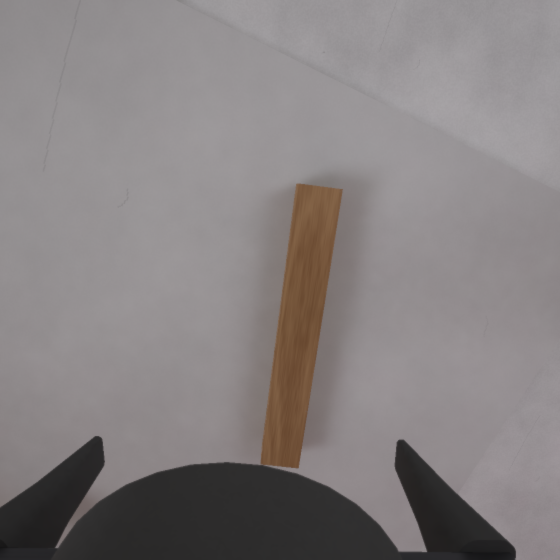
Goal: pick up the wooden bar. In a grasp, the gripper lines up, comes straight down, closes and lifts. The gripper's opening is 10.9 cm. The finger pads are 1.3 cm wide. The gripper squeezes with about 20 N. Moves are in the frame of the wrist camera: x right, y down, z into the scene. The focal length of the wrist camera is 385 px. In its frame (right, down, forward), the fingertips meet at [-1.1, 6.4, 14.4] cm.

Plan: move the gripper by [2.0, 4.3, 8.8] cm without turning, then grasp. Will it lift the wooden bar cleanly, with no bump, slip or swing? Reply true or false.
true

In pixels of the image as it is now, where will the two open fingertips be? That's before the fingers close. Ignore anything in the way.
[203, 456] and [384, 458]

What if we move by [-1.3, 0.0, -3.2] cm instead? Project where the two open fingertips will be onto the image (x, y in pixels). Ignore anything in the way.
[8, 500] and [385, 504]

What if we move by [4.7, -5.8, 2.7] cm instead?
[237, 292] and [483, 295]

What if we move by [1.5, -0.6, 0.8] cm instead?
[151, 426] and [428, 429]
